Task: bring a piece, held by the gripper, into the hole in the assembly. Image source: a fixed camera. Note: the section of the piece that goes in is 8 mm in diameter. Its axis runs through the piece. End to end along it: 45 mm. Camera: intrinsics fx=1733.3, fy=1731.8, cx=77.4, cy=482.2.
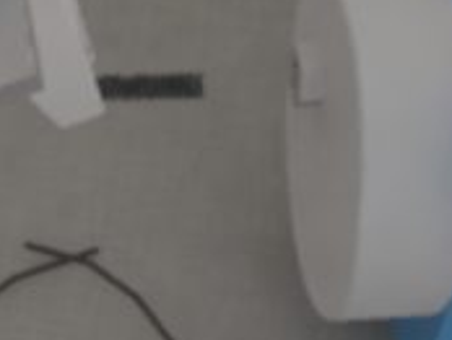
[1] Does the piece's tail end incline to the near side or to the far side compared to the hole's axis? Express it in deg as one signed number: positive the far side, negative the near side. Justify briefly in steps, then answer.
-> If it were straight, the piece would be seen about 81° from end-on
It's seen about 97° from end-on
Its tail end leans 97 - 81 = 16° to the far side, so its leading end points to the near side
Answer: 16
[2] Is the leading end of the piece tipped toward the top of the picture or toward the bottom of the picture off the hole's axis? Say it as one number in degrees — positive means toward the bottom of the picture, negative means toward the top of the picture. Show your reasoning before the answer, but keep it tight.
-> Leading end at [206, 85]
20 mm back along its center line: [135, 86]
If it were straight, that would be at [134, 88]
The difference has a component of 2.0 px toward the top of the picture
At about 3.68 px/mm, that's 2.0 / 3.68 = 0.5 mm
Its tail end leans asin(0.5 / 20) = 1° that way, so its leading end points toward the bottom of the picture
Answer: 1
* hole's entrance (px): [294, 75]
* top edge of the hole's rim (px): [294, 59]
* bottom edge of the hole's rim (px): [294, 91]
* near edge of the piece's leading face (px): [204, 85]
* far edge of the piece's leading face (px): [208, 85]
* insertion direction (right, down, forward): [1.00, -0.07, 0.07]
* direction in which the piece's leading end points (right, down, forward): [0.98, 0.02, -0.20]
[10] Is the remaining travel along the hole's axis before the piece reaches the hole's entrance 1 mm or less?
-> no
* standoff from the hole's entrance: 25.9 mm
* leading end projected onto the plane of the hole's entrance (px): [298, 80]
